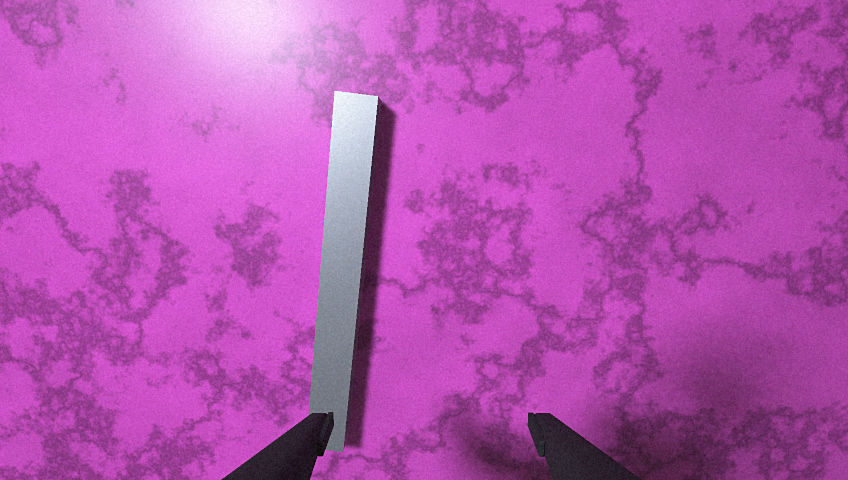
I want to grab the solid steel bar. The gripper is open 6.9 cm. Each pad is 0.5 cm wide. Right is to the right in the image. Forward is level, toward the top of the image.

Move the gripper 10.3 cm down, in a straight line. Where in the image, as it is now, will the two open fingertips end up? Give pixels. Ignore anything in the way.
[371, 317] and [488, 316]

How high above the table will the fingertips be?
0.2 cm

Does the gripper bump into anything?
Yes.

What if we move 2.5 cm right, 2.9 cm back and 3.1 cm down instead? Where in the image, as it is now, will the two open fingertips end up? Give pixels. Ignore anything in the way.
[408, 437] and [567, 437]

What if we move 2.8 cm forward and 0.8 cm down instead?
[335, 335] and [525, 335]
